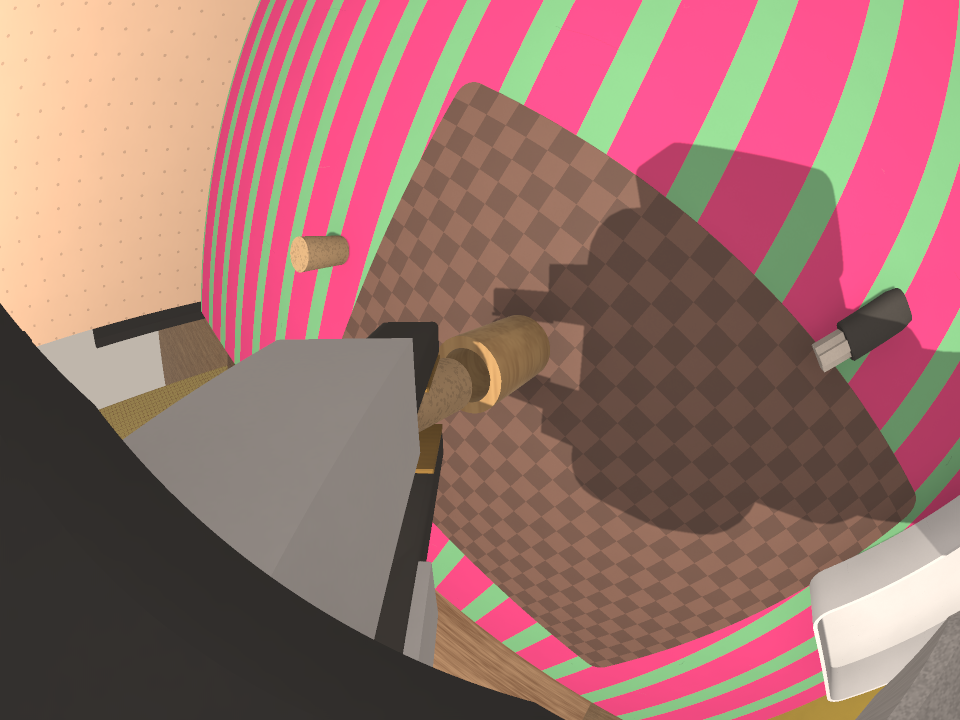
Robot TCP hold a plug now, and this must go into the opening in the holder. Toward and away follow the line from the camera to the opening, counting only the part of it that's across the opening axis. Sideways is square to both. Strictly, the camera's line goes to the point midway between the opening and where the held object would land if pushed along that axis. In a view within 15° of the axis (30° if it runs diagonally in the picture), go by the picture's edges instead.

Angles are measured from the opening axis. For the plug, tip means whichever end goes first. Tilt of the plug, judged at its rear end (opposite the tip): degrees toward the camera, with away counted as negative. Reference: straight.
7°

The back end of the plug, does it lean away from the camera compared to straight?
No

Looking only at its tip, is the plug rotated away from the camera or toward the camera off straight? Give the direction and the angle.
Away from the camera, 7°

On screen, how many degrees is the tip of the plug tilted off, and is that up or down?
5°, down
